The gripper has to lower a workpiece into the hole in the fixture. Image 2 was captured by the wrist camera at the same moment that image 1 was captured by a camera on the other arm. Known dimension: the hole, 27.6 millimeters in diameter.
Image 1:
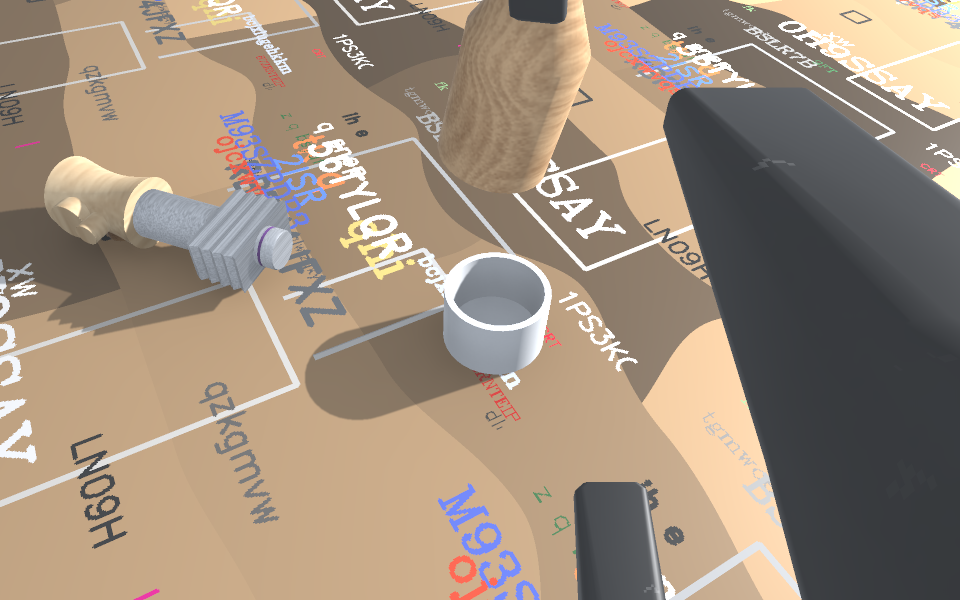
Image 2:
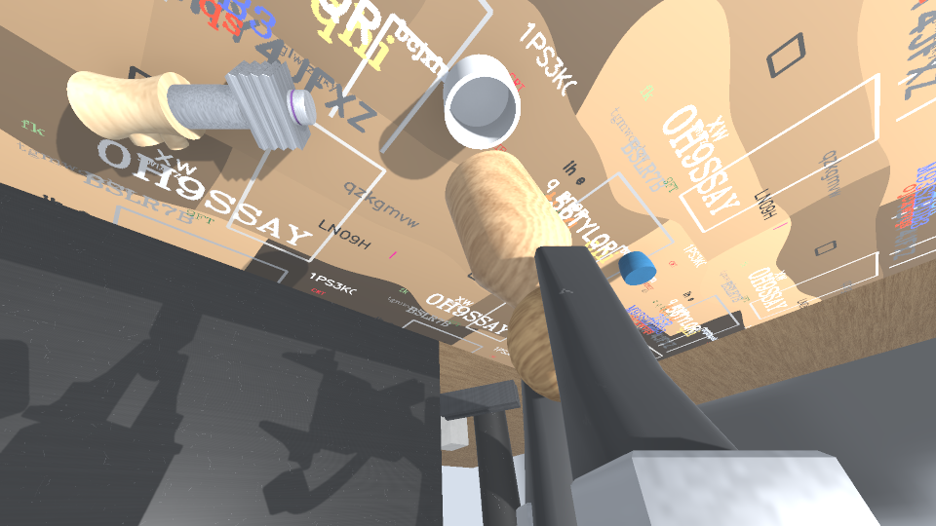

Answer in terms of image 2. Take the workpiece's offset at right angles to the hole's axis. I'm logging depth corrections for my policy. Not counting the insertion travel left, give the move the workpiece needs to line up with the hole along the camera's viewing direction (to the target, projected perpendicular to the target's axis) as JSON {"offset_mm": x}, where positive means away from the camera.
{"offset_mm": -2.0}
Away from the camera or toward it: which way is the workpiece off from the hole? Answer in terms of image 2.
away
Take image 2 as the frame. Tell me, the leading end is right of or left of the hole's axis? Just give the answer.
Left
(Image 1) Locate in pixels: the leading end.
(491, 156)
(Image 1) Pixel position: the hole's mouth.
(498, 289)
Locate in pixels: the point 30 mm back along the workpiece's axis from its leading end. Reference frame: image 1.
(527, 44)
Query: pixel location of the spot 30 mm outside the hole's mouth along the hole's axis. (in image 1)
(506, 211)
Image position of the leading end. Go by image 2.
(485, 189)
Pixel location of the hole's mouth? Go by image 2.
(482, 113)
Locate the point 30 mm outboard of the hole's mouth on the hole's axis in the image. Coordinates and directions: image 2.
(492, 150)
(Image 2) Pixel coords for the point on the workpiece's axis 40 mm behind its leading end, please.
(535, 284)
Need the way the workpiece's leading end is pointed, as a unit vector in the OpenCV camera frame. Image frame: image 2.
[-0.26, -0.72, 0.65]
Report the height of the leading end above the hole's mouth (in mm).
48.3 mm
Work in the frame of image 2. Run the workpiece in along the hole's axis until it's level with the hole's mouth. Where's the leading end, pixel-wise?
(472, 121)
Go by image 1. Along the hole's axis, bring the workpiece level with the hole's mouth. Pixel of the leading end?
(480, 293)
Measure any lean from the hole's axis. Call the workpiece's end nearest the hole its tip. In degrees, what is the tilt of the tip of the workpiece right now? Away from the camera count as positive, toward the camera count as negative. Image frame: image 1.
+2°
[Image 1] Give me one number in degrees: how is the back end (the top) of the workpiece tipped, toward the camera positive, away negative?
+2°
